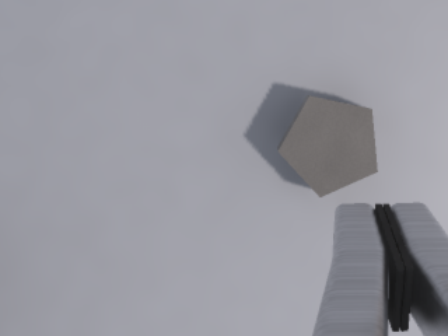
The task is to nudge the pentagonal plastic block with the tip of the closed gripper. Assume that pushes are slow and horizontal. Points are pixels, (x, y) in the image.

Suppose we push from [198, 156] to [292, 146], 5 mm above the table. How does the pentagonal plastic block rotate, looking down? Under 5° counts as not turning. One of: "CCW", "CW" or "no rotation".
no rotation
